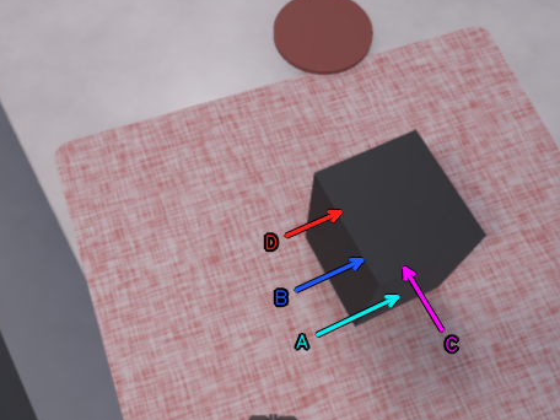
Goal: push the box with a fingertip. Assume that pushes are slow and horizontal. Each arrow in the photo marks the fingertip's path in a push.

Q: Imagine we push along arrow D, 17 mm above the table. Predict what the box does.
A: It slides, and turns clockwise by about 15° (seen from above).
